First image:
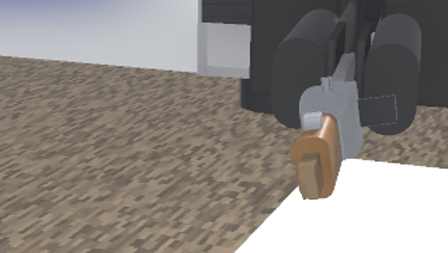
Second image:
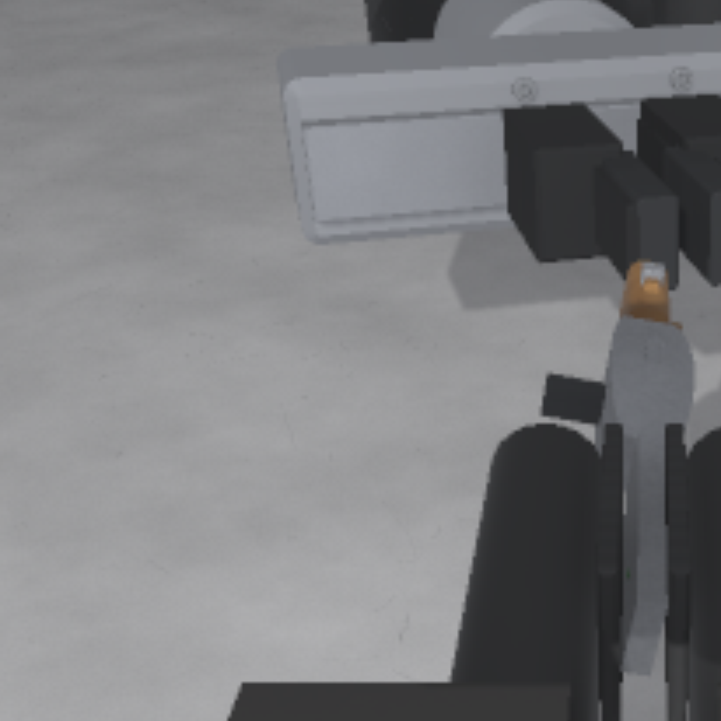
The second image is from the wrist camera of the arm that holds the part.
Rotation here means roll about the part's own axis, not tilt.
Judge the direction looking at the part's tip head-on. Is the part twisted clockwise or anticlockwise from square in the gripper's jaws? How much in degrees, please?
anticlockwise, 11.2°

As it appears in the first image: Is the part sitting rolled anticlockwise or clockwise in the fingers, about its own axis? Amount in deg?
anticlockwise, 11.2°

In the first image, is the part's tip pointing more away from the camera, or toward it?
toward

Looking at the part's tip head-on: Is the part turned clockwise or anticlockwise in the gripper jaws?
anticlockwise

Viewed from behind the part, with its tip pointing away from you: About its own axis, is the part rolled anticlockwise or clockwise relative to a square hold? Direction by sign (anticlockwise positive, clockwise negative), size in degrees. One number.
-11.2
